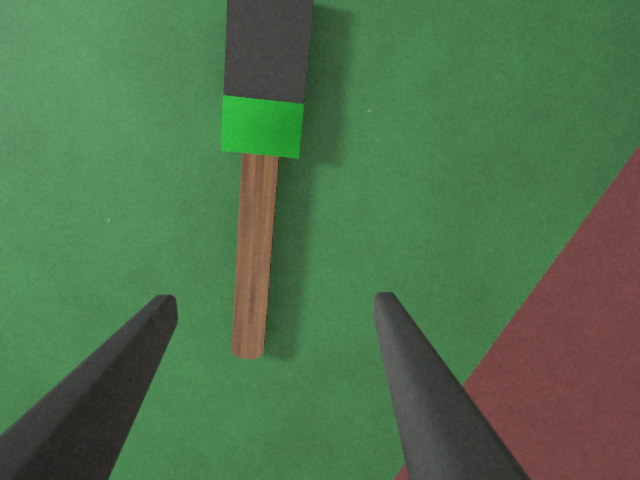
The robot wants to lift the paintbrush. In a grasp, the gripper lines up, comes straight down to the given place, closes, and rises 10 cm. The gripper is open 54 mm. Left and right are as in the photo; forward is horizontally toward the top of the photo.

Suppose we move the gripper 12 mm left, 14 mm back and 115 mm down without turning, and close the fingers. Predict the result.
The fingers miss it, and close on air.
